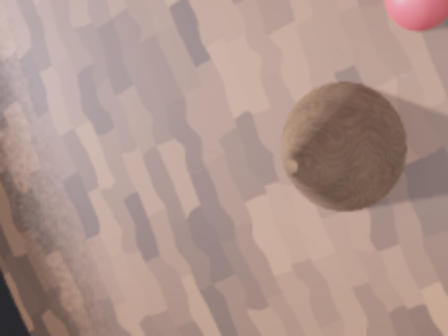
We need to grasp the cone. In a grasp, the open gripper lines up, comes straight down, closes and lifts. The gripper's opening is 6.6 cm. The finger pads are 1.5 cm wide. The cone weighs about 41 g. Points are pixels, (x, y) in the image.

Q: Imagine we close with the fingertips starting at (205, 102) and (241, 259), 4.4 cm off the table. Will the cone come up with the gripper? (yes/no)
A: no
